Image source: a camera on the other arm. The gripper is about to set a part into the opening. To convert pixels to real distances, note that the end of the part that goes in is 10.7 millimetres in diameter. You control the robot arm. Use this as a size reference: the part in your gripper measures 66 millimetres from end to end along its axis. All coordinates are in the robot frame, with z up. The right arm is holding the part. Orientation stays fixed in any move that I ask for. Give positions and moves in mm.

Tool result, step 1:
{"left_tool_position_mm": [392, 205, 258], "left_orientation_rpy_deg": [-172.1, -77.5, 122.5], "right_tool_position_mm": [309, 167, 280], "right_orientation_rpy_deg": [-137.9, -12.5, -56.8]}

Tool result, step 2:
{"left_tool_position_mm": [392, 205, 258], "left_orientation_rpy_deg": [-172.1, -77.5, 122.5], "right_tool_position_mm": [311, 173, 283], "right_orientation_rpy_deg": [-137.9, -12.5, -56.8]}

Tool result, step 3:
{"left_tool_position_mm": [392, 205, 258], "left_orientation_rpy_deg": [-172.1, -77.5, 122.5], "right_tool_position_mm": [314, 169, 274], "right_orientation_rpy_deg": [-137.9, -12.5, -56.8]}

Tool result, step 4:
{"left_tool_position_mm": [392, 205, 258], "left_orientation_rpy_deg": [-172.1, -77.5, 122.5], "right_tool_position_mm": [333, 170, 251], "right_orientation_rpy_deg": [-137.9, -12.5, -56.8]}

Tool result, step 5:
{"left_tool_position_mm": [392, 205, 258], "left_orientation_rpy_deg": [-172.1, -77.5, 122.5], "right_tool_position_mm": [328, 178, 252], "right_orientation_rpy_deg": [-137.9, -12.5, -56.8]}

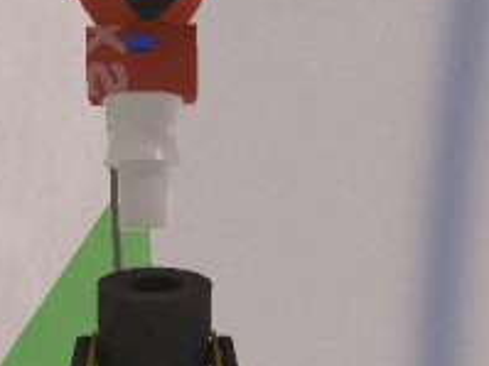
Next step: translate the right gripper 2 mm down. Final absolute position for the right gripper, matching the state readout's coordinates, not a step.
[328, 178, 250]
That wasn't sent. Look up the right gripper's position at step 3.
[314, 169, 274]
